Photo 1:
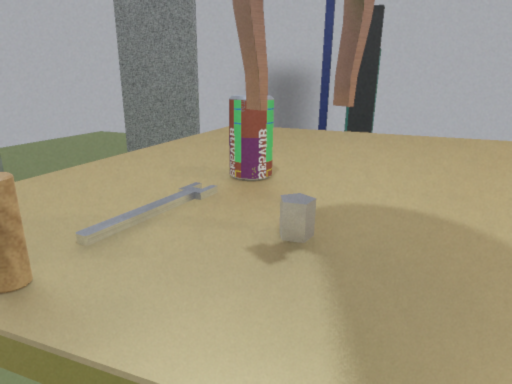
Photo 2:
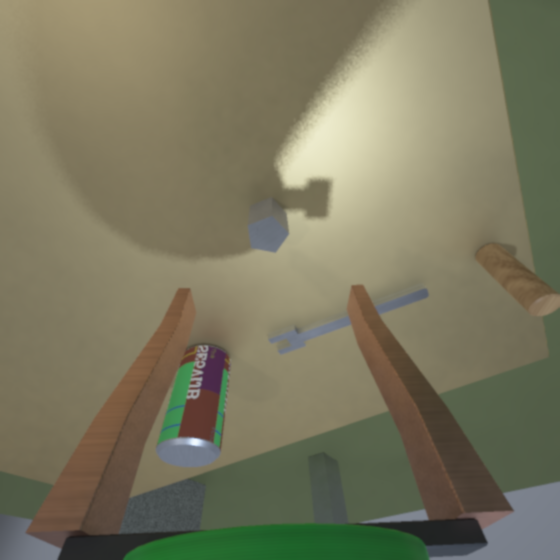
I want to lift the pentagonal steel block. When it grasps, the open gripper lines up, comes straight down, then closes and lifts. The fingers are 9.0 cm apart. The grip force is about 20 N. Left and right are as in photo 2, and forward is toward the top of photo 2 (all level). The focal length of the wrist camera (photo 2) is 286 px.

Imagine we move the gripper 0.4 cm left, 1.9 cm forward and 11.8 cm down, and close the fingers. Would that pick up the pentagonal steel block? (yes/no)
no

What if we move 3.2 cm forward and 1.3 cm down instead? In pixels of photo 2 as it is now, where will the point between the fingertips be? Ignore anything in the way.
[270, 239]

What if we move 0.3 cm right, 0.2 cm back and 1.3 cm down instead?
[276, 288]

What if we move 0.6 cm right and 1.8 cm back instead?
[281, 321]

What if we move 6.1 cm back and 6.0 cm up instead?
[275, 455]

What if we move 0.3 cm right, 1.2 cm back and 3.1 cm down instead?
[275, 281]

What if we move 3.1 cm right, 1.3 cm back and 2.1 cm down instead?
[317, 291]

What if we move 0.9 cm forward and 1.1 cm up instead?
[271, 301]

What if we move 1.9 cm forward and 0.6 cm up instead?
[271, 280]
